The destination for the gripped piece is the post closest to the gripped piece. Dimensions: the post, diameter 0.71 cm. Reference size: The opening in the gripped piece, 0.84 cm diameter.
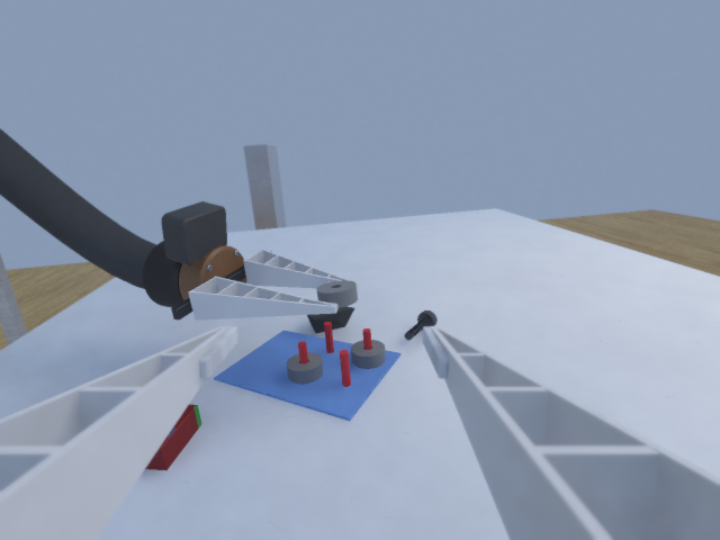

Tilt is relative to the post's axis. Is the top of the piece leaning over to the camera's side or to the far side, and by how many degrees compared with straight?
To the far side, 3.3 degrees.
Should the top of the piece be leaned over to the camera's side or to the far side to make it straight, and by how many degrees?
To the camera's side, 3.3 degrees.
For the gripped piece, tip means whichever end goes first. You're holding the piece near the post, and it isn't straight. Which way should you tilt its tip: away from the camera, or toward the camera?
away
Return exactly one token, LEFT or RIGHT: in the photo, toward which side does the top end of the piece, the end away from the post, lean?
LEFT
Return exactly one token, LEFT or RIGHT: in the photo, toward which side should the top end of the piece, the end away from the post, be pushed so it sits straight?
RIGHT
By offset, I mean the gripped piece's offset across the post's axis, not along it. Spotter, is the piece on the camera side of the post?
No
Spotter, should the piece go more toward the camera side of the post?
Yes
